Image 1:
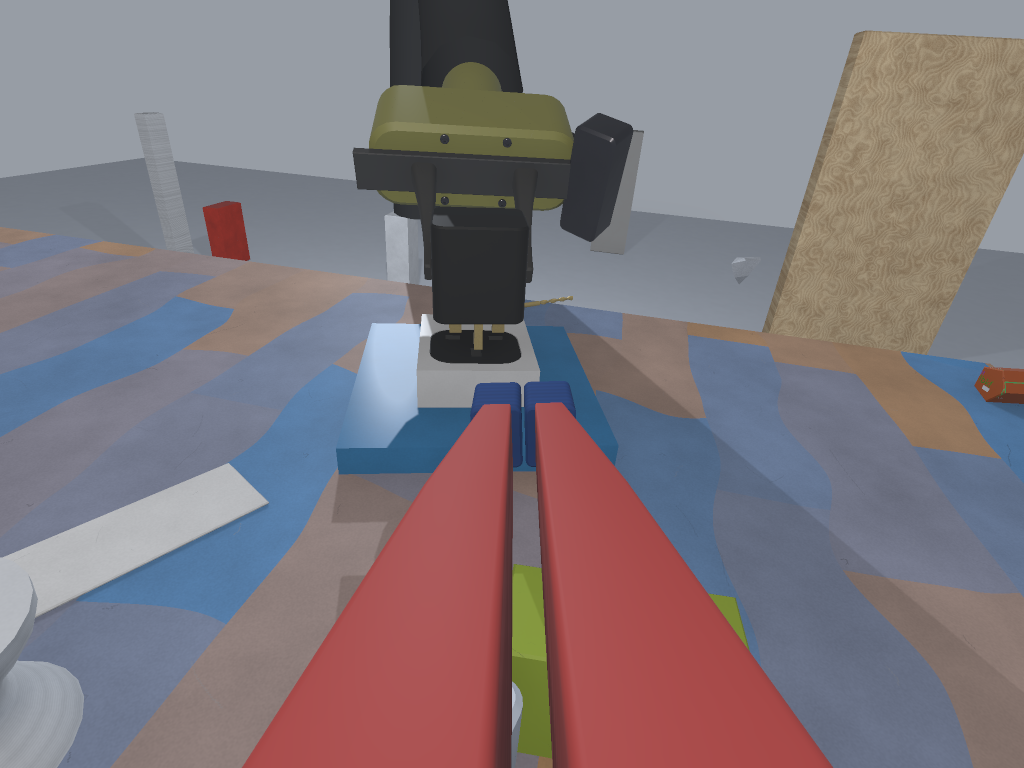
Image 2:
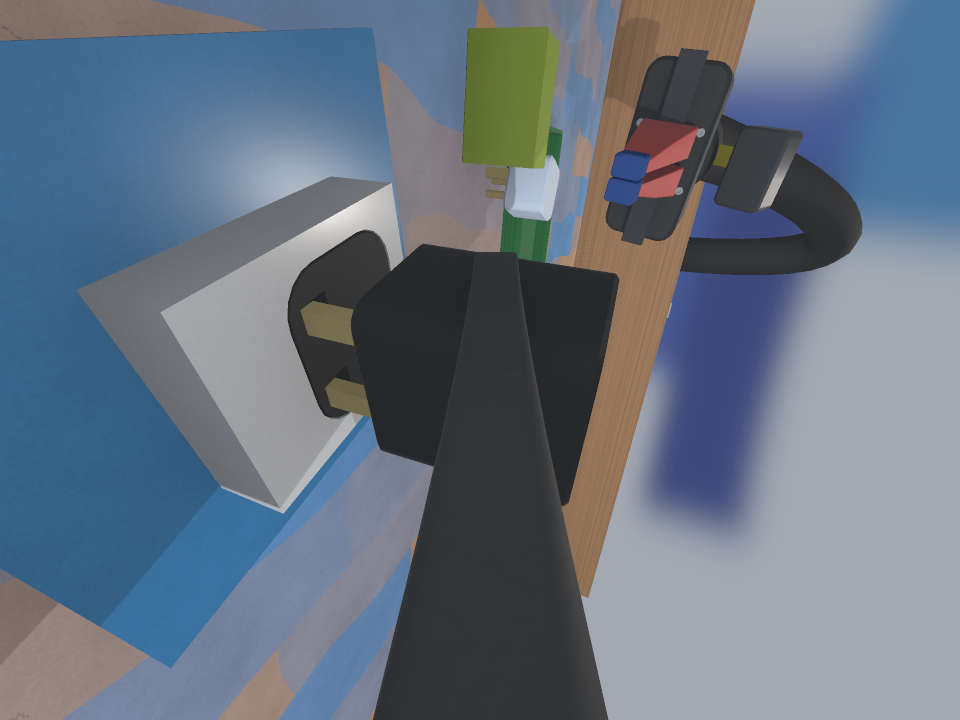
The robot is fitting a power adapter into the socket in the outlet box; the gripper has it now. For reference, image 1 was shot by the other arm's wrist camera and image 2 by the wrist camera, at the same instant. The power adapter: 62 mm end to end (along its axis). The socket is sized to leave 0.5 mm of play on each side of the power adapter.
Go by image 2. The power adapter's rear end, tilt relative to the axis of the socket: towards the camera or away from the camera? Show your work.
If it were straight, the power adapter would be seen about 54° from end-on
It's seen about 57° from end-on
Its rear end leans 57 - 54 = 3° away from the camera, so its tip points towards the camera
Answer: Away

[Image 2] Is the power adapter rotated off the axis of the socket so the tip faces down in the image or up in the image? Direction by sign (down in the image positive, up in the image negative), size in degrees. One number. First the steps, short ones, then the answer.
Tip at (344, 334)
50 mm back along its center line: (540, 380)
If it were straight, that would be at (538, 381)
The difference has a component of 1.9 px up in the image
At about 4.62 px/mm, that's 1.9 / 4.62 = 0.4 mm
Its rear end leans asin(0.4 / 50) = 0° that way
Answer: 0

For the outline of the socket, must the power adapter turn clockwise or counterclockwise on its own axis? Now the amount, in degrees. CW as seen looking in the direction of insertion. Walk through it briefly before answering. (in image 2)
Across its tip, its midline runs from (331, 284) to (354, 377)
Matched to the socket, that would run from (330, 284) to (355, 376)
So it's rolled about 1° clockwise
Answer: Counterclockwise, 1°

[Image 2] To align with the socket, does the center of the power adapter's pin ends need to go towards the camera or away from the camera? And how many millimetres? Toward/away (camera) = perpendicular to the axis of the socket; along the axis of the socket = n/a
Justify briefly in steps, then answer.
Image 2: tip at (344, 334), socket at (356, 326)
Image 1: tip at (477, 339), socket at (475, 345)
Let g be the gap along the axis, d the offset away from image 2's camera, and s the offset downward in image 2
s ≈ 2.7 mm
In image 2 it looks -2.3 mm out along the axis: 0.82 g + 0.57 d - 0.01 s = -2.3
In image 1 it looks 2.9 mm out along the axis: 0.9 g - 0.34 d + 0.27 s = 2.9
Solving: g = 0.6 mm, d = -4.8 mm
Answer: Away, 4.8 mm

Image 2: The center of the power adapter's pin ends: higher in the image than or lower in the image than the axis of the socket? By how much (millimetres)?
Lower, 2.7 mm

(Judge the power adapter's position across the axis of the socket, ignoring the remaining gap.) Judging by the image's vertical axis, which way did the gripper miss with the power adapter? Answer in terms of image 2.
Down
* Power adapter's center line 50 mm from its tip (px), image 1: (478, 242)
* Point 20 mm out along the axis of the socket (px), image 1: (476, 307)
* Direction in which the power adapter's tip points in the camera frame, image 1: [-0.05, 0.85, 0.52]
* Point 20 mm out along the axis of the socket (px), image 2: (424, 342)
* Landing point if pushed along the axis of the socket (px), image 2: (342, 334)
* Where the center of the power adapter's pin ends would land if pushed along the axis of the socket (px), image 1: (477, 340)

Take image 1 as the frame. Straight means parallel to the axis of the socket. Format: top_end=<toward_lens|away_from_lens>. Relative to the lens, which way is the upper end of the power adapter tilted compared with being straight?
top_end=toward_lens
